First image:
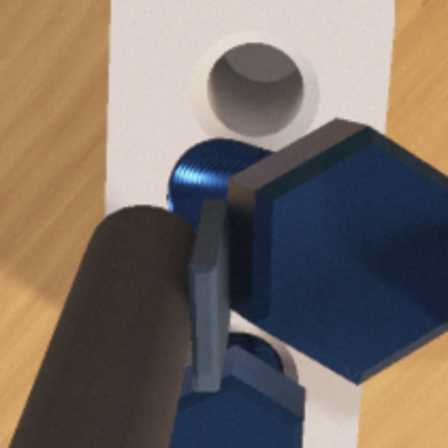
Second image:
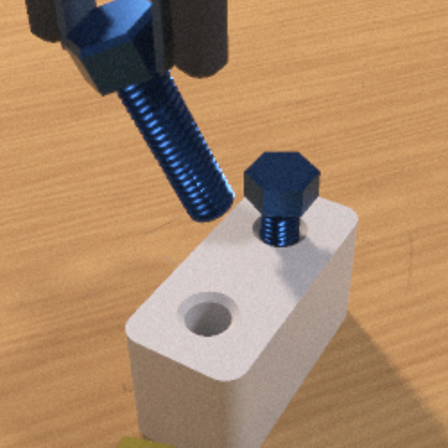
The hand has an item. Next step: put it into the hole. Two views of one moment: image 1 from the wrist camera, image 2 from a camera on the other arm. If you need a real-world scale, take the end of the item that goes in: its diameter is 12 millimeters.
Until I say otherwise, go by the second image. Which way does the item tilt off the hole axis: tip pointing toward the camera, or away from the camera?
away
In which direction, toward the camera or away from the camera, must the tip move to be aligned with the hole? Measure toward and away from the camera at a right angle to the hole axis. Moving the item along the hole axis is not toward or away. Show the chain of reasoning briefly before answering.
The second image: tip at (211,205), hole at (207,313)
The first image: tip at (218,190), hole at (254,94)
Let g be the gap along the axis, d the offset away from the second image's camera, and s the offset to the right in the second image
s ≈ 1.9 mm
In the second image it looks 25.1 mm out along the axis: 0.69 g + 0.72 d = 25.1
In the first image it looks -2.0 mm across the axis (right is positive): 0.65 d - 0.76 s = -2.0
Solving: g = 37.3 mm, d = -0.9 mm
Answer: away
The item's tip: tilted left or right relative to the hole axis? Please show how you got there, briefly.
Tip at (211,205)
50 mm back along its center line: (111,26)
If it were straight, that would be at (205,3)
The difference has a component of 95.0 px left
At about 5.16 px/mm, that's 95.0 / 5.16 = 18.4 mm
Its tail end leans asin(18.4 / 50) = 22° that way, so its tip points right
Answer: right
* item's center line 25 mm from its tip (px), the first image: (280,218)
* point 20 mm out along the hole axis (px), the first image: (246,141)
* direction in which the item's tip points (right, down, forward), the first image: [-0.29, -0.16, 0.94]
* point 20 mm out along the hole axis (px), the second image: (205,257)
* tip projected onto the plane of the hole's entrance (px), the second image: (215,315)
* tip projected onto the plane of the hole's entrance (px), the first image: (238,96)
